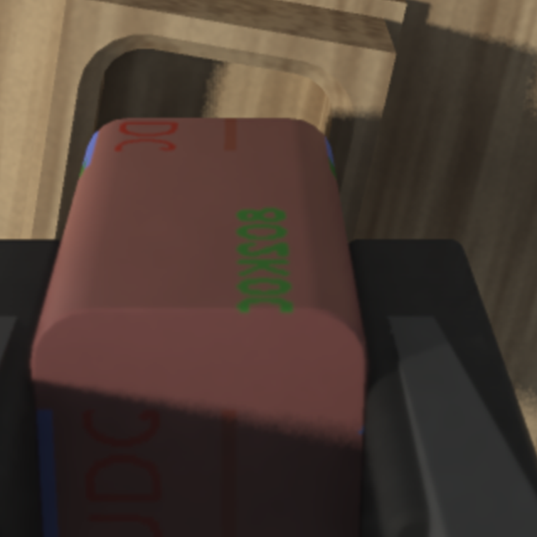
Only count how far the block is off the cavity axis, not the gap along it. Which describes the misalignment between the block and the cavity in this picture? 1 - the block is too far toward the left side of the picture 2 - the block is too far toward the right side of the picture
2
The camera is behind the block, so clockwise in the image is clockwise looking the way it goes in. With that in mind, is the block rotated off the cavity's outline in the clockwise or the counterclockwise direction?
It's rotated off in the counterclockwise direction.
